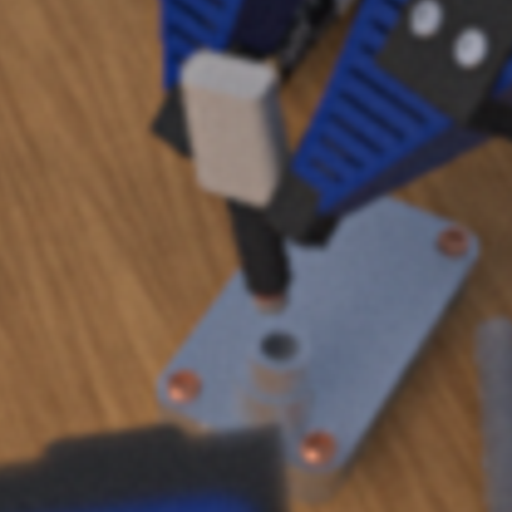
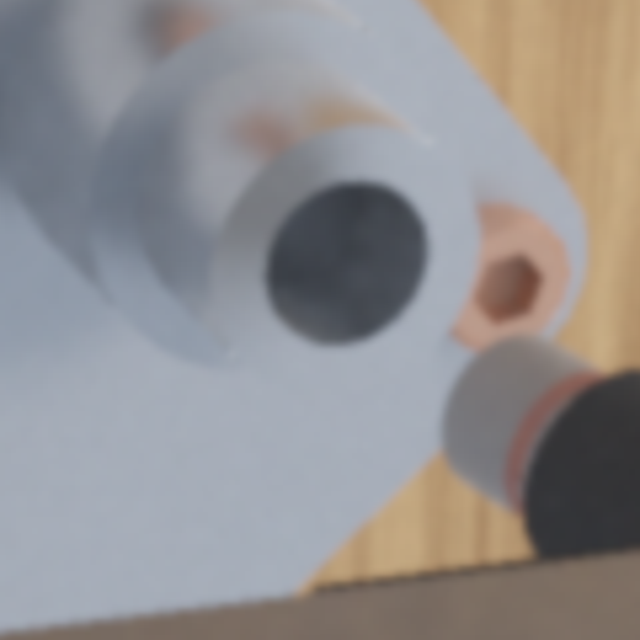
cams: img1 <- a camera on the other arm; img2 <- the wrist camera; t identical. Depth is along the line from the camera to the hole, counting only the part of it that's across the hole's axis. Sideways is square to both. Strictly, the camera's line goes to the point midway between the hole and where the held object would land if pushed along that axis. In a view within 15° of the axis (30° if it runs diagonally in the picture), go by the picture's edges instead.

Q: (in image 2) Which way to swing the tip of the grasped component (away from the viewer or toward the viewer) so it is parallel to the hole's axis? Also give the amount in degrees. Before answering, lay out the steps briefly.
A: If it were straight, the grasped component would be seen about 39° from end-on
It's seen about 49° from end-on
Its back end leans 49 - 39 = 10° away from the viewer, so its tip points toward the viewer
Answer: Away, 10 deg
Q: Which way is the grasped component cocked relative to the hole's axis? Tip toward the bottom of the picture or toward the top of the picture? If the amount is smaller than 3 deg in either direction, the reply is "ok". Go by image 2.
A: Down
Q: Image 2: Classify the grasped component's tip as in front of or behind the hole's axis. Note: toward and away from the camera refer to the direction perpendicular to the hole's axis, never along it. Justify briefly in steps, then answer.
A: Image 2: tip at (502, 408), hole at (348, 264)
Image 1: tip at (272, 302), hole at (279, 346)
Let g be the gap along the axis, d the offset away from image 2's camera, and s the offset downward in image 2
s ≈ 0.2 mm
In image 2 it looks 7.7 mm out along the axis: 0.58 g + 0.82 d = 7.7
In image 1 it looks -2.2 mm across the axis (right is positive): -0.95 d + 0.31 s = -2.2
Solving: g = 9.9 mm, d = 2.4 mm
Answer: Behind
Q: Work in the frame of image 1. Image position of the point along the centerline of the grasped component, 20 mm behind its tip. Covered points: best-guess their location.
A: (256, 221)
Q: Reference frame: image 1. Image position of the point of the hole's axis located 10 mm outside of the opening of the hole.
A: (284, 307)
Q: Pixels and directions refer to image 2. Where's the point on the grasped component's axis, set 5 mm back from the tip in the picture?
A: (590, 462)
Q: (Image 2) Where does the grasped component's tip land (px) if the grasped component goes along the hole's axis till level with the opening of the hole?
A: (382, 300)
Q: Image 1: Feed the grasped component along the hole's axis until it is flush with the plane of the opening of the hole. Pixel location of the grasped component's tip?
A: (268, 341)
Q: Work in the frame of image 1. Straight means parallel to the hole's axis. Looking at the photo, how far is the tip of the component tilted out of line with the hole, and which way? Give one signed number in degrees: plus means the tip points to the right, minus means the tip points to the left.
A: 12°
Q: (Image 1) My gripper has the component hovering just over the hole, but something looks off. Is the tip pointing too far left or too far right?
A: Too far right.
